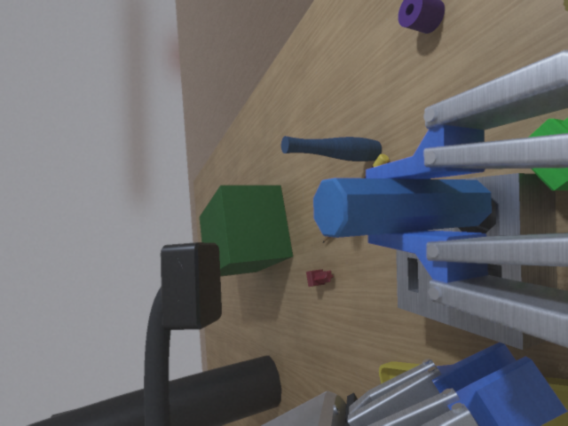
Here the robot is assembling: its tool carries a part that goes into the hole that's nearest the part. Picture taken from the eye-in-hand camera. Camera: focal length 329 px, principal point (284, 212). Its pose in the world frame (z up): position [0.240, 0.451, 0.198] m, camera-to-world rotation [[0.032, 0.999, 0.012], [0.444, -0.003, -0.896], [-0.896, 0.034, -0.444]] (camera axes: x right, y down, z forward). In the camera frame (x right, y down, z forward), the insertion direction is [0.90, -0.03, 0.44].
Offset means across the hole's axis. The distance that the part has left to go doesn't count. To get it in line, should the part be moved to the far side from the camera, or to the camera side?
To the far side from the camera, 2.1 mm.
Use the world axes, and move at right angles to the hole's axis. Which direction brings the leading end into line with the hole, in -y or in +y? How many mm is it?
1.9 mm -y
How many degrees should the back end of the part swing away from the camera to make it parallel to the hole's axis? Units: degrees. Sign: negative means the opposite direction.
0
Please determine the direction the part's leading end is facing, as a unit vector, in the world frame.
[0.00, 0.00, -1.00]
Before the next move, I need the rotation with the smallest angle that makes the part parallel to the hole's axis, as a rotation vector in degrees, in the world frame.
[0, 0, 0]
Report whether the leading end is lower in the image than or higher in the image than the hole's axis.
Higher
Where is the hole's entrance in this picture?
(473, 213)
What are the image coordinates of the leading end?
(470, 202)
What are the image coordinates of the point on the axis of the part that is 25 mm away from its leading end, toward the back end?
(436, 204)
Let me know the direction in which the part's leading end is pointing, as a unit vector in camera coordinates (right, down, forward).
[0.90, -0.04, 0.44]
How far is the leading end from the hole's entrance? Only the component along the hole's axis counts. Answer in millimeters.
5.2 mm
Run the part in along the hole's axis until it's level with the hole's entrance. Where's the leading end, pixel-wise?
(476, 202)
